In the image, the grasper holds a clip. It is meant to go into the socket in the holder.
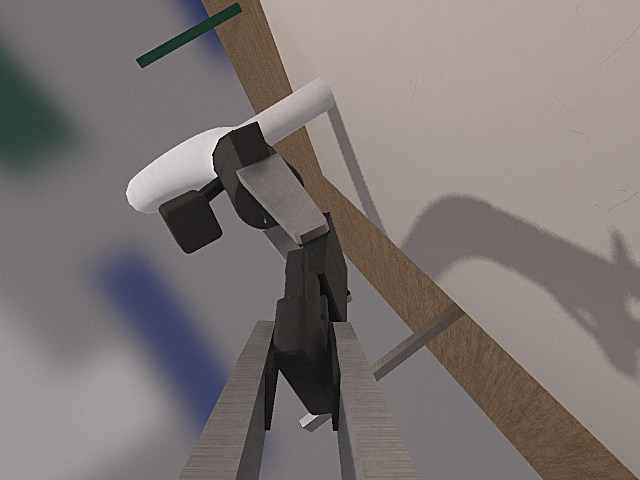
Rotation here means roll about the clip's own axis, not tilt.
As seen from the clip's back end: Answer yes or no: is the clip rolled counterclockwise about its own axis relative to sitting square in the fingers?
Yes

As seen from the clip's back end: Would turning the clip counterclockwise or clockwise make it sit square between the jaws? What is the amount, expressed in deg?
Clockwise, 18.9°

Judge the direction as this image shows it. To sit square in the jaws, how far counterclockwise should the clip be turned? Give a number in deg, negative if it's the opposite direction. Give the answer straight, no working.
-18.9

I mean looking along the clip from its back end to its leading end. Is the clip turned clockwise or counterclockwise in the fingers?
Counterclockwise
